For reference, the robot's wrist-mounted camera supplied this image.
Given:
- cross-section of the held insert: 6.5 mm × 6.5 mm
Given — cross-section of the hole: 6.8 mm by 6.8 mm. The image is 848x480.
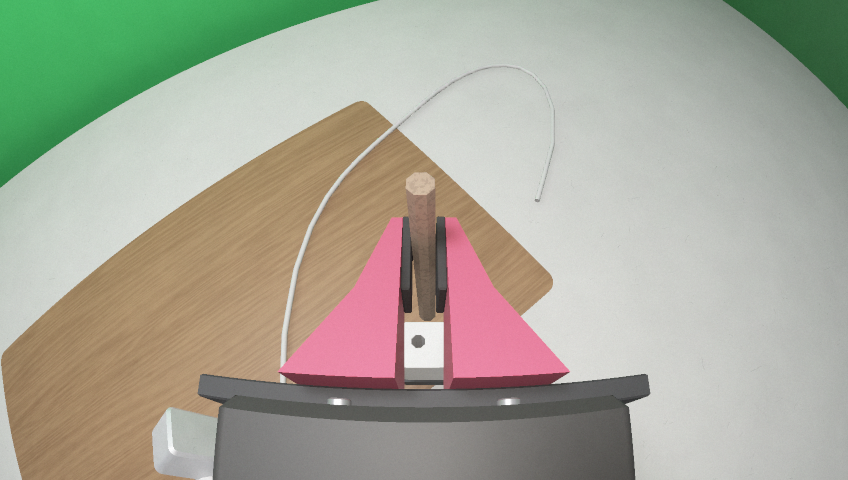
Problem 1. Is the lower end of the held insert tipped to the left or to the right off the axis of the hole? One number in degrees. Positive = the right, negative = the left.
0
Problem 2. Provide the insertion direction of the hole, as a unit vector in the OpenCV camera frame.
[0.03, 0.51, 0.86]
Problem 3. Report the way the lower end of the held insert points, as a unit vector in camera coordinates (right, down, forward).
[0.03, 0.51, 0.86]
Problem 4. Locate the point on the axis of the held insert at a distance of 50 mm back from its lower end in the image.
(424, 255)
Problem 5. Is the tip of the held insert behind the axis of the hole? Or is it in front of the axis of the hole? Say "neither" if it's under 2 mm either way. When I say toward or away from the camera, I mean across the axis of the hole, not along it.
neither
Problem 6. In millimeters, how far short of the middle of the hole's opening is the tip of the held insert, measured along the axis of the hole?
42.9 mm
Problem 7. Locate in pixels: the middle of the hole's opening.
(418, 341)
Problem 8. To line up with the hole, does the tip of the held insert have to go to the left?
Yes
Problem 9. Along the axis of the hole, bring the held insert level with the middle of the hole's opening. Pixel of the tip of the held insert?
(429, 342)
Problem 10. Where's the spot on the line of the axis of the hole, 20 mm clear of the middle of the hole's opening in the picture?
(416, 329)
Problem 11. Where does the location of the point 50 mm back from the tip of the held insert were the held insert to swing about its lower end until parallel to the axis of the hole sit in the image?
(424, 255)
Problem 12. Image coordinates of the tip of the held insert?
(427, 313)
